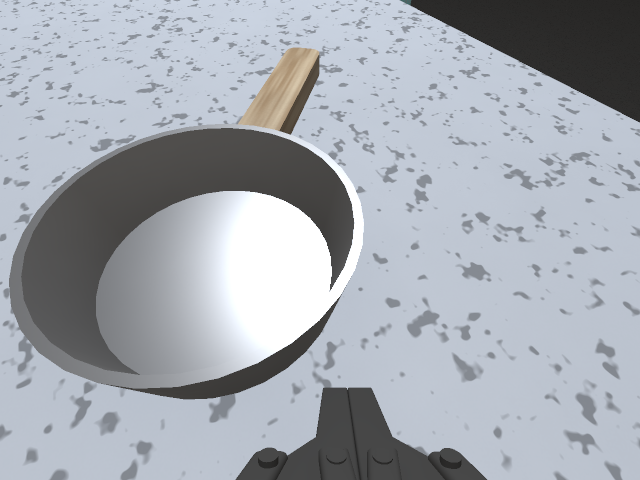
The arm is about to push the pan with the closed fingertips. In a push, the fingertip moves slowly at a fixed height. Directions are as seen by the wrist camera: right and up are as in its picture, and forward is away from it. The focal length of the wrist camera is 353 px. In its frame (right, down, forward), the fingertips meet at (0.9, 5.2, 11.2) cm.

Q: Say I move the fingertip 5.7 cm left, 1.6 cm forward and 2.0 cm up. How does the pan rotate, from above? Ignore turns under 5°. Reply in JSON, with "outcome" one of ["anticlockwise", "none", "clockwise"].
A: {"outcome": "clockwise"}

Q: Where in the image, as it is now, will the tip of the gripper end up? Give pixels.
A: (186, 328)

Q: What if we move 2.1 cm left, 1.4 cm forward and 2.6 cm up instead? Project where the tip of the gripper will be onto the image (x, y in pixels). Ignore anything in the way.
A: (286, 311)
